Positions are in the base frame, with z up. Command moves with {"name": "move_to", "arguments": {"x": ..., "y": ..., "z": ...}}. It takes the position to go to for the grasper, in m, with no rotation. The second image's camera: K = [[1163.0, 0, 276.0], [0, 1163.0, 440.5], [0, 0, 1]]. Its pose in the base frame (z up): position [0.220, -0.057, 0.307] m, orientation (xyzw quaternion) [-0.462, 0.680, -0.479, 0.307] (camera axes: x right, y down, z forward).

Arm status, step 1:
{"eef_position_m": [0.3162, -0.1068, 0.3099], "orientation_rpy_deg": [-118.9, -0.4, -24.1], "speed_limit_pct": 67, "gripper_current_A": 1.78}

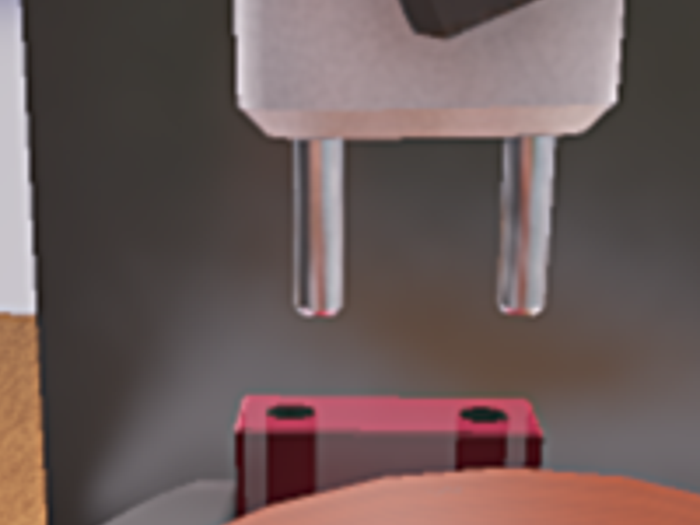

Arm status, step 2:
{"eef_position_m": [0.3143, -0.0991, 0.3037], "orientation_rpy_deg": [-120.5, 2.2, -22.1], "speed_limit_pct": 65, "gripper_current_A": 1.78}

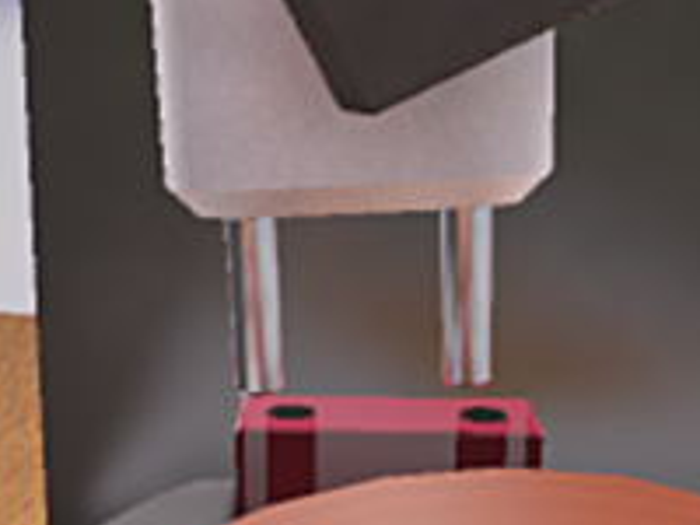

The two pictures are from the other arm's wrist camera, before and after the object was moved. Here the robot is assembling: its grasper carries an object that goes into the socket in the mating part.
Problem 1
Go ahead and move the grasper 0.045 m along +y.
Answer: {"name": "move_to", "arguments": {"x": 0.3143, "y": -0.0541, "z": 0.3037}}
